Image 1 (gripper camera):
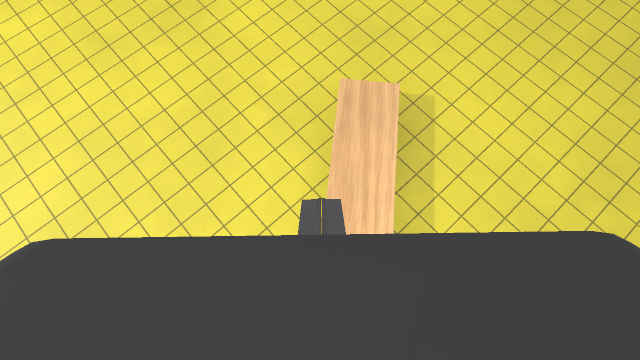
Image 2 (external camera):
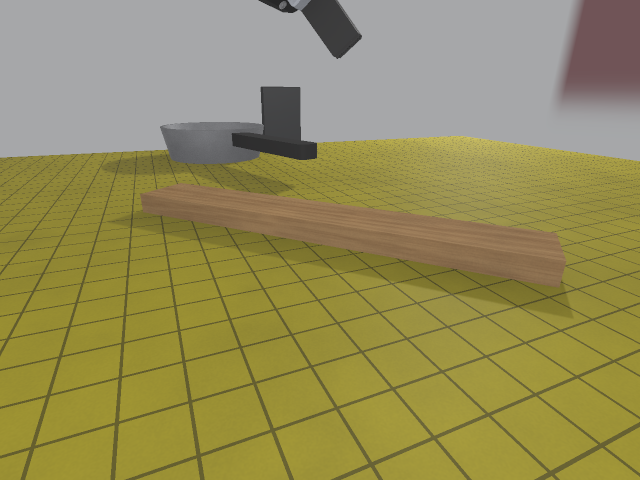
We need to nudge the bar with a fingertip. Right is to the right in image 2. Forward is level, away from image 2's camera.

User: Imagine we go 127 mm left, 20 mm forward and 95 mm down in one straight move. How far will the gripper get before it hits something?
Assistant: About 143 mm
